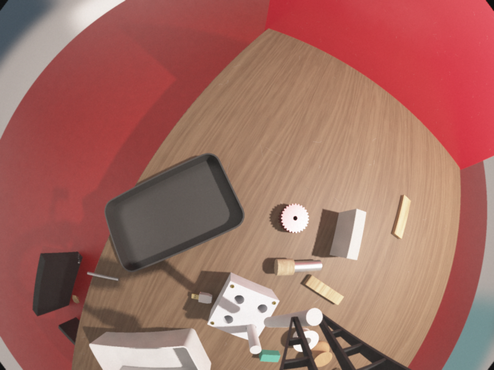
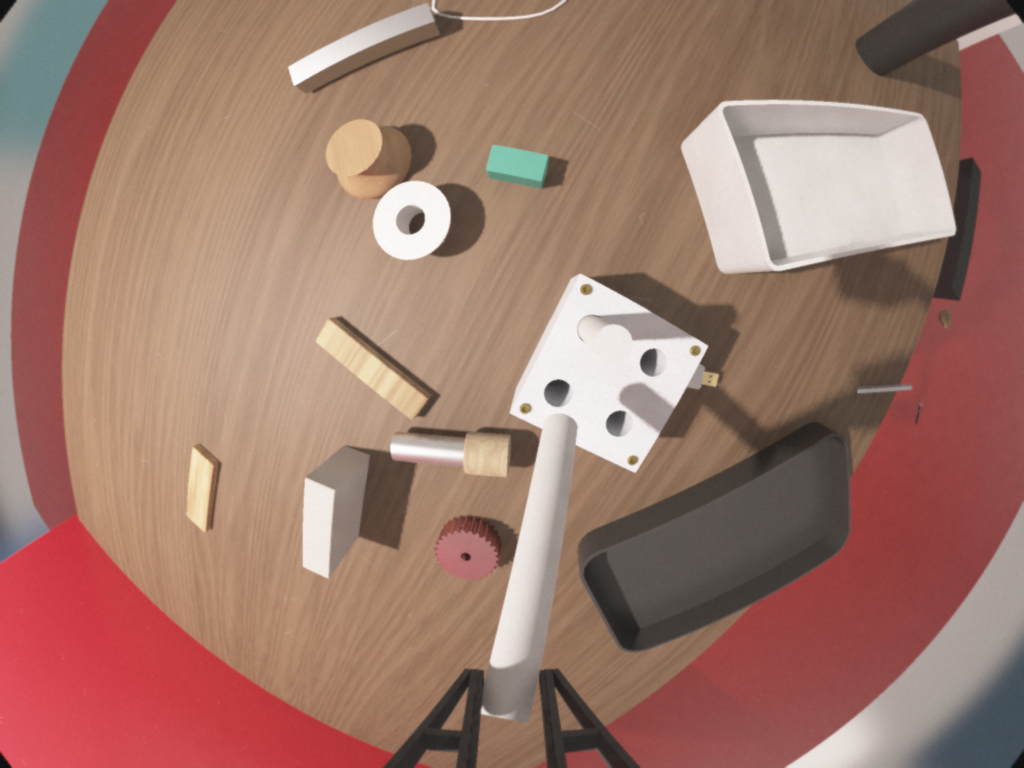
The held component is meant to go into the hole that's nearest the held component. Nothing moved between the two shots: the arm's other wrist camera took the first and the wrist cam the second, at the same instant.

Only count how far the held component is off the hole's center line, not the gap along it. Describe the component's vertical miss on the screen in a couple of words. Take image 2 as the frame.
Too far down
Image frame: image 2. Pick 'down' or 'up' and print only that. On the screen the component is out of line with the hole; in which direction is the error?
down
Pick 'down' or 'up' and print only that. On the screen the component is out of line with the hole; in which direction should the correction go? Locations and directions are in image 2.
up
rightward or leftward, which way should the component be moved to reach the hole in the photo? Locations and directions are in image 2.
rightward
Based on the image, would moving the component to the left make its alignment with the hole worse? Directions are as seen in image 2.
Yes
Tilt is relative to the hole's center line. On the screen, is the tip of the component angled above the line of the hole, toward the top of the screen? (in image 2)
Yes
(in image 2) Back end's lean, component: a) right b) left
b
